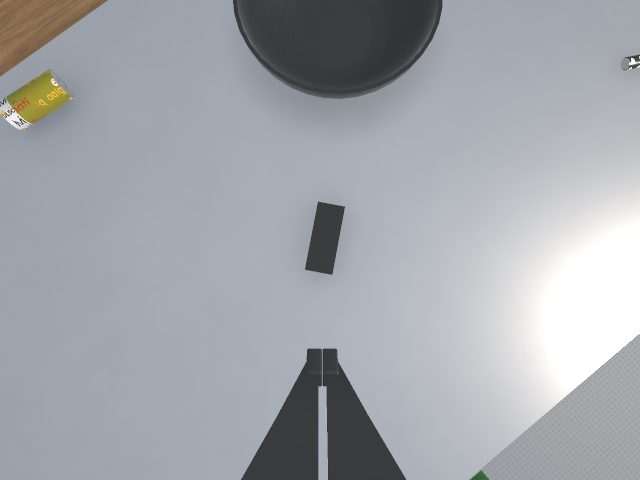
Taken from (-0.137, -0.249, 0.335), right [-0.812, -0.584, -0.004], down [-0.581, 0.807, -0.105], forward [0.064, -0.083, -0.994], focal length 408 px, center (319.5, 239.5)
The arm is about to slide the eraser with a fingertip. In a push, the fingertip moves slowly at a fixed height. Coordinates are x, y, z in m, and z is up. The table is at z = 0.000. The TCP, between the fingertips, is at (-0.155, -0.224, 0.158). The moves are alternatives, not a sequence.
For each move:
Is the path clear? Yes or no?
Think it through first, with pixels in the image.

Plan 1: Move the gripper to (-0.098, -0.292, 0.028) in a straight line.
Path of the gripper's tip: (322, 354) to (313, 206)
Height above the table: 0.158 m to 0.028 m
Nothing is in the way.
Answer: Yes

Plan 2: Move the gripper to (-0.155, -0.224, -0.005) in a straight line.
Path of the gripper's tip: (322, 354) to (321, 320)
Height above the table: 0.158 m to -0.005 m
After 0.156 m, a finger hits the table at (323, 324).
Answer: No
